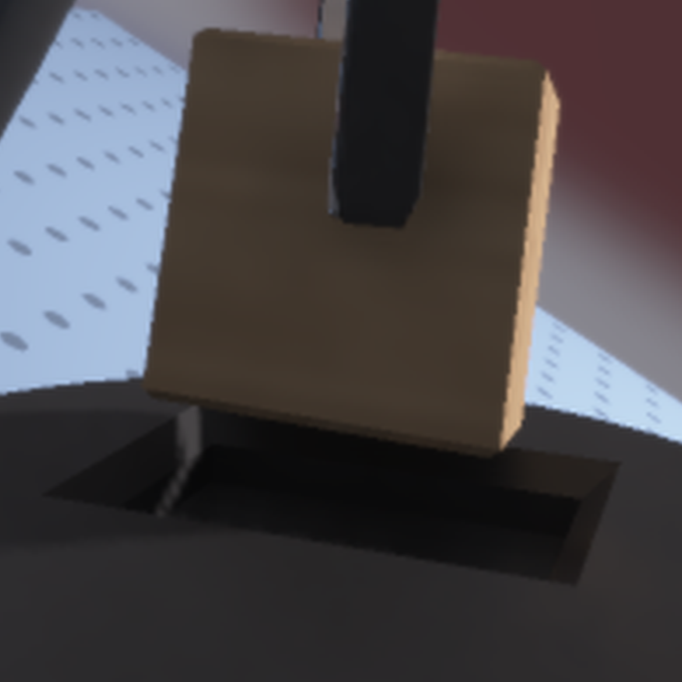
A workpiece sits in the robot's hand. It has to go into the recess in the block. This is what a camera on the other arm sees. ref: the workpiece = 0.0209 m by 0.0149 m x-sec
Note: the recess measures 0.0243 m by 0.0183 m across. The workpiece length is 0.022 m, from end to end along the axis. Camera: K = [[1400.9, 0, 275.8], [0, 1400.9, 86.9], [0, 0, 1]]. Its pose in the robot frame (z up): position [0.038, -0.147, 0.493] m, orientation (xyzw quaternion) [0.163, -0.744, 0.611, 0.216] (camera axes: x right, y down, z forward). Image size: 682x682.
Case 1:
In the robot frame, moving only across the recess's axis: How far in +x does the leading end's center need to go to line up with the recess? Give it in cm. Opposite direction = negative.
0.01

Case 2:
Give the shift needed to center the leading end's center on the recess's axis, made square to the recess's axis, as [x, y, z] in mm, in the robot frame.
[0.1, 5.2, 1.0]

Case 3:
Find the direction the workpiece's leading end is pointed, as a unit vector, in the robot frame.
[-0.37, 0.30, -0.88]

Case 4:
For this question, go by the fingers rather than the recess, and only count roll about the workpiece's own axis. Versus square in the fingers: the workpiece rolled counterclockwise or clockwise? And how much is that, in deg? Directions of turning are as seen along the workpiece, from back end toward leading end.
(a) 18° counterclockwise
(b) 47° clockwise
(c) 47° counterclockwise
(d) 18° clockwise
d

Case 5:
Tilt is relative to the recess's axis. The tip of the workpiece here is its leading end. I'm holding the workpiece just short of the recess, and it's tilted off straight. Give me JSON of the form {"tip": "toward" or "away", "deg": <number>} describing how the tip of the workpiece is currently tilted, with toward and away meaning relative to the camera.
{"tip": "toward", "deg": 8}

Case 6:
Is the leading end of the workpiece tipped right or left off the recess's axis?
Left

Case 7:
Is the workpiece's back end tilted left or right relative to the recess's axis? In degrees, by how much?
Right, 5°

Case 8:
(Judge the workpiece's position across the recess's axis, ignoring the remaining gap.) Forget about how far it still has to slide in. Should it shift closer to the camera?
Yes

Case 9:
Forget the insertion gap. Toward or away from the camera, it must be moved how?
Toward the camera
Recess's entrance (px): [351, 477]
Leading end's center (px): [340, 416]
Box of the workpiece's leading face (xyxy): [152, 383, 510, 457]
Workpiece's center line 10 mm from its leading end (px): [361, 254]
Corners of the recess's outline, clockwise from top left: [90, 490], [214, 413], [584, 466], [540, 564]
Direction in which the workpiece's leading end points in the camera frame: [-0.14, 0.98, -0.11]
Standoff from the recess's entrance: 0.21 cm
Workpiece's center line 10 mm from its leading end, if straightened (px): [348, 254]
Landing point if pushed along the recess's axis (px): [338, 451]
